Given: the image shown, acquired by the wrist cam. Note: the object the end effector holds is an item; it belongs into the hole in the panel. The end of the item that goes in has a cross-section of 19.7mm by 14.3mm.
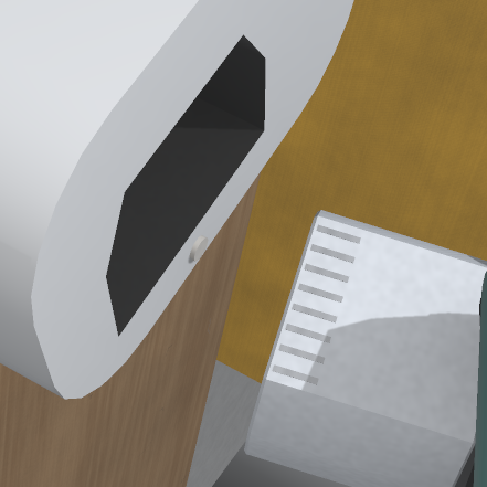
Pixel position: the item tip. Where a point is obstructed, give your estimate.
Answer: [282, 321]
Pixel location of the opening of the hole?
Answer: [191, 173]
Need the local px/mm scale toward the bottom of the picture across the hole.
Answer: 14.5
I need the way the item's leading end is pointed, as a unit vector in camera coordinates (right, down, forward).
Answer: [-0.96, -0.30, 0.00]
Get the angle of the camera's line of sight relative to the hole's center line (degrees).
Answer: 72°
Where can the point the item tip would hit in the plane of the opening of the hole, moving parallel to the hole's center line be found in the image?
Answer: [212, 284]
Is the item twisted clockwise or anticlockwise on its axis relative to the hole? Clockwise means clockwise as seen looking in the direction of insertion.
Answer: anticlockwise
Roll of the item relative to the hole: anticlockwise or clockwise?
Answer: anticlockwise
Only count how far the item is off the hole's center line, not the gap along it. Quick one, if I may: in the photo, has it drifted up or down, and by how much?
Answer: Down, 7 mm
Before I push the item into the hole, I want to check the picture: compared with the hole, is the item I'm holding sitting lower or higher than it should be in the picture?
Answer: lower
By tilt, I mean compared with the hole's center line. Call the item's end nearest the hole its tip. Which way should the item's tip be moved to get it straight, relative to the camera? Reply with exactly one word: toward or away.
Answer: away
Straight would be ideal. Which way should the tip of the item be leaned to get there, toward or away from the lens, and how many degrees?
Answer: Away from the lens, 11°
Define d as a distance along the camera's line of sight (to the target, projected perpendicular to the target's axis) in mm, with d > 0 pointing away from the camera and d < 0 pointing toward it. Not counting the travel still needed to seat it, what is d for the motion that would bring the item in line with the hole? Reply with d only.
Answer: -18
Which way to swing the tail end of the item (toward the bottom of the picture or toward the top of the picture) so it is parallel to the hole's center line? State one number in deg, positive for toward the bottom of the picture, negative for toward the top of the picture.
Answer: +10
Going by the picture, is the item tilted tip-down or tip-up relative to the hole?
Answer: tip-down
